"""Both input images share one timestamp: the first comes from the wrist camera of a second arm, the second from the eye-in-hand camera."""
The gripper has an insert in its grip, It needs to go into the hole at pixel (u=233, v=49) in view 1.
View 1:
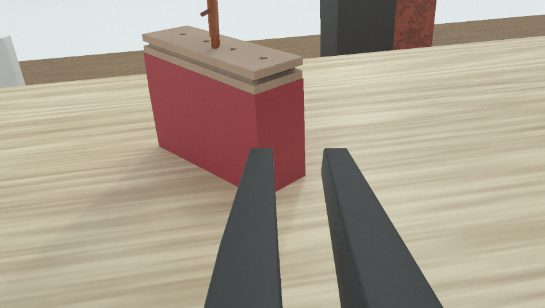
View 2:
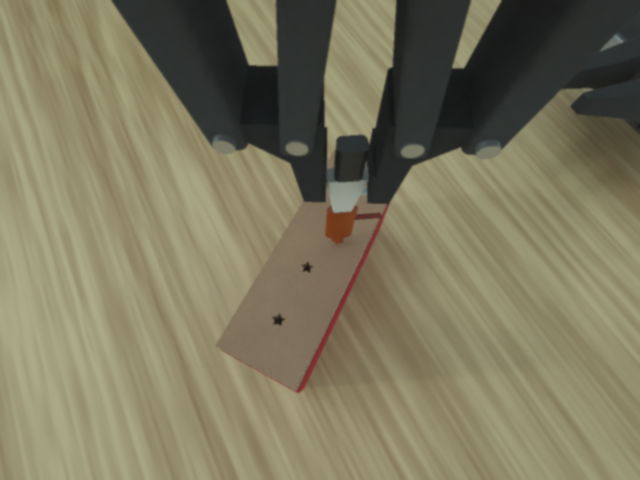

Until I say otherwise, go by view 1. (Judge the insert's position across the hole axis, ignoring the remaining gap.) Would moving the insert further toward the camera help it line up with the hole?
Yes

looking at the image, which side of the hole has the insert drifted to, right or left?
left
